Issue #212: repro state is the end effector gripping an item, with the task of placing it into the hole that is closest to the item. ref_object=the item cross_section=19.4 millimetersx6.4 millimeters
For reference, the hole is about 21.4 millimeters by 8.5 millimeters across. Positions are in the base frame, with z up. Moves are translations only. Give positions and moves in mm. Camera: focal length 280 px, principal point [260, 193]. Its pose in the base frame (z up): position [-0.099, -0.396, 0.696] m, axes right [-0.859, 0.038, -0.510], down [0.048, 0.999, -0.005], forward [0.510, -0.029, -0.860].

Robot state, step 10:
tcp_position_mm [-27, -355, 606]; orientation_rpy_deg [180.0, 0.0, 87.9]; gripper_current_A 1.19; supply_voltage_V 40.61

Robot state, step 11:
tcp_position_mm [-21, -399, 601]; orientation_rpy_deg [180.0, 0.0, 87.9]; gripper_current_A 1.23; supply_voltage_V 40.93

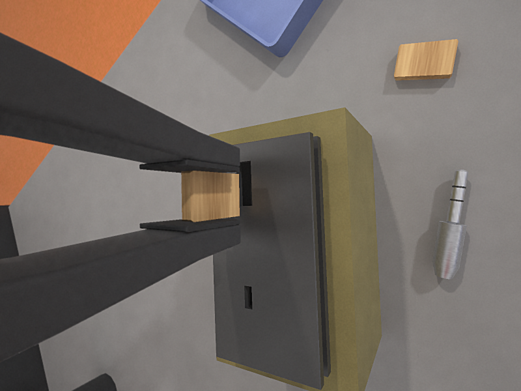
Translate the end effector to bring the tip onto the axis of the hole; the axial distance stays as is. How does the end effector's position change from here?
[-3, -5, 0]
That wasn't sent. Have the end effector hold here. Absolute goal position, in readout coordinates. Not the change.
[-21, -399, 601]
